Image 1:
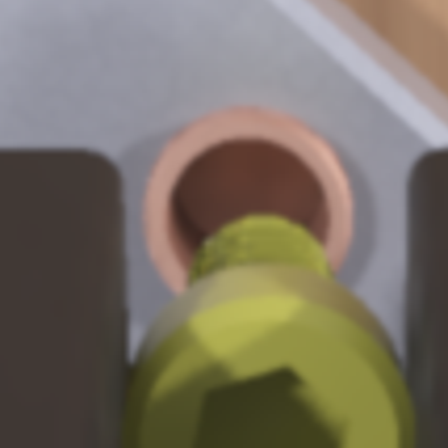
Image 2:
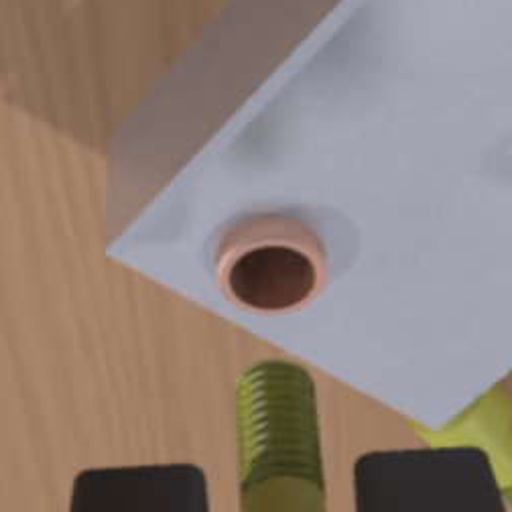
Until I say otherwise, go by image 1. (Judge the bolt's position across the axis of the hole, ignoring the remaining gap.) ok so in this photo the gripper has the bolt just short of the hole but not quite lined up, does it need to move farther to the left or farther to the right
farther to the left

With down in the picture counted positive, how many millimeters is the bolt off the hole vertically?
1.0 mm
